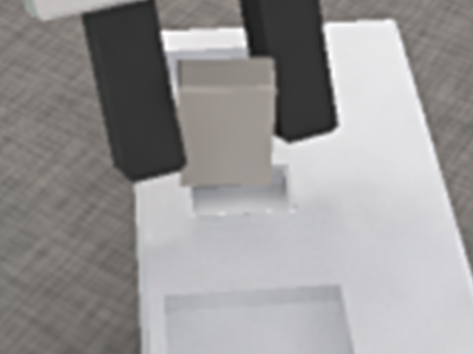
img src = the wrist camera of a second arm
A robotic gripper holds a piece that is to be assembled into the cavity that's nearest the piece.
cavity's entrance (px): [239, 189]
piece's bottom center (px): [224, 172]
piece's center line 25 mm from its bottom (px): [225, 85]
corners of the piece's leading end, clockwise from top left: [183, 158], [265, 158], [267, 185], [183, 186]
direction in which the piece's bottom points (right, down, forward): [-0.01, 0.71, 0.70]
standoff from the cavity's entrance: 8.5 mm
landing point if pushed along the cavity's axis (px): [224, 197]
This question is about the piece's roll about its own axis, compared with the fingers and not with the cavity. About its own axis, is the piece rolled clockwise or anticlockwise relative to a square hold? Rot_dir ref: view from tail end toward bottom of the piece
clockwise
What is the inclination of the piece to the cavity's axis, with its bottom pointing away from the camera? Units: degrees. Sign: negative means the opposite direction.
-3
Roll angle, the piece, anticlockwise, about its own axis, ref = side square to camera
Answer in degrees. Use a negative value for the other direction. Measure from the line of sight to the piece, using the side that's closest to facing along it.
1
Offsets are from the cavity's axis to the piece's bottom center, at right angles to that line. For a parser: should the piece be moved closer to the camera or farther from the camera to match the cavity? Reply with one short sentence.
It should be moved farther from the camera.
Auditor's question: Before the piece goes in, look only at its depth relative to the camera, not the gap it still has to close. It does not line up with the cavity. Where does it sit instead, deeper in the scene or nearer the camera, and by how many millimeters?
Nearer the camera, 2.6 mm
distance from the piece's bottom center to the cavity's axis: 4.3 mm
